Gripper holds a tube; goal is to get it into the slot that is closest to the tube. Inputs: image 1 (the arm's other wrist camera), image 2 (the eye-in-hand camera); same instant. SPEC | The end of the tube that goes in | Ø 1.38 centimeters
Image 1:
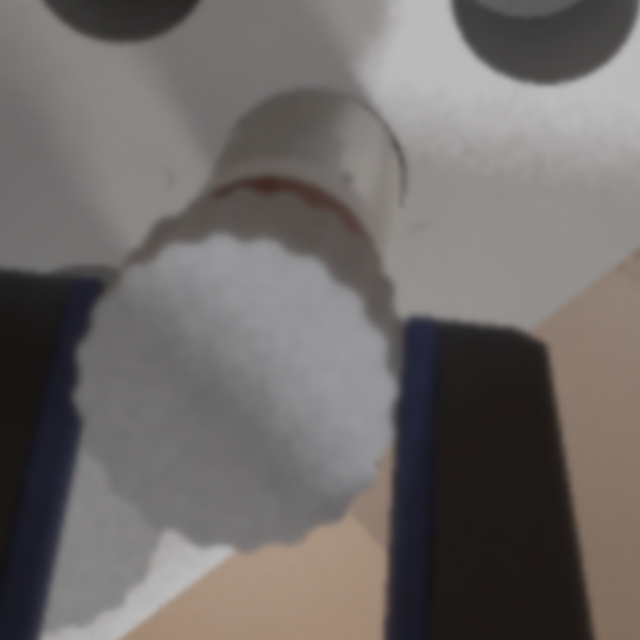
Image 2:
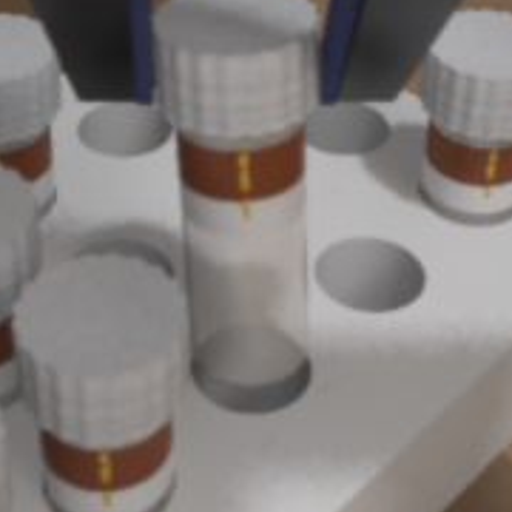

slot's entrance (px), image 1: (313,176)
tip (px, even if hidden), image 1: (312,176)
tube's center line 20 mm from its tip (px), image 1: (283,256)
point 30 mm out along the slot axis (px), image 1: (292,347)
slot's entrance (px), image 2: (251,367)
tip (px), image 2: (250,351)
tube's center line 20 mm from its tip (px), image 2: (243,211)
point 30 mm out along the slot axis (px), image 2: (258,166)
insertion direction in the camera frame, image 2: [0.00, 0.84, 0.54]
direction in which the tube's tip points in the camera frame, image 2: [0.06, 0.88, 0.47]
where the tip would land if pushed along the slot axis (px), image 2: (250,363)
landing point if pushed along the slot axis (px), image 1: (313,167)

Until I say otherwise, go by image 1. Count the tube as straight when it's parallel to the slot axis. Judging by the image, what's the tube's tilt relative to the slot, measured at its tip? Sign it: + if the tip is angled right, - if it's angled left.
4°

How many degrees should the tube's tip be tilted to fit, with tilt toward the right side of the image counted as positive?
-4°

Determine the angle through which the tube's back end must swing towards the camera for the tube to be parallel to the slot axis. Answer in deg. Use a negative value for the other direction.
-5

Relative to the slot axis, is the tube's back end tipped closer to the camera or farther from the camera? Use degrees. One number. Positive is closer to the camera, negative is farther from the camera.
5

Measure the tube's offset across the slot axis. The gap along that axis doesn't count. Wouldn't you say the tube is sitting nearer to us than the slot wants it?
Yes

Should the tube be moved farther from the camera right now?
Yes

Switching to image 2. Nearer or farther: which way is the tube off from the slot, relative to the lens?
Farther

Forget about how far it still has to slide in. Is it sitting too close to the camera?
No
